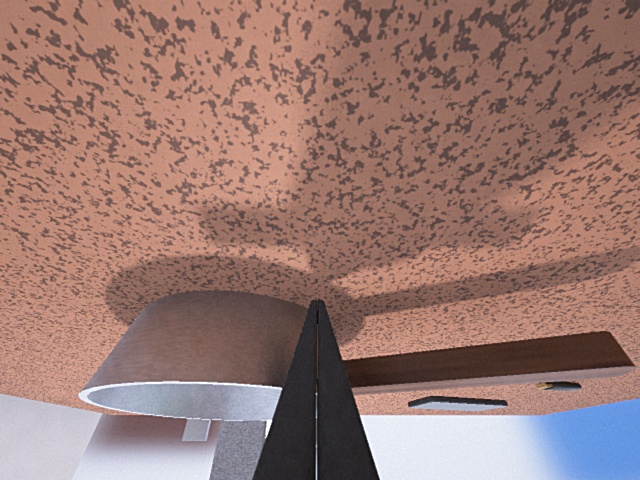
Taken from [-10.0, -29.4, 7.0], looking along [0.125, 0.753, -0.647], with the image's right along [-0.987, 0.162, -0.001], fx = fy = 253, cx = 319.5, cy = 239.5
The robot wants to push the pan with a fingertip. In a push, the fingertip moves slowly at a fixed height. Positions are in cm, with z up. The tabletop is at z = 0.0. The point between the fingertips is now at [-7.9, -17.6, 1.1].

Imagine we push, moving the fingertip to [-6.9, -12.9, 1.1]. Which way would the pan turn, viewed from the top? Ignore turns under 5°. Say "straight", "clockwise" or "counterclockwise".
clockwise
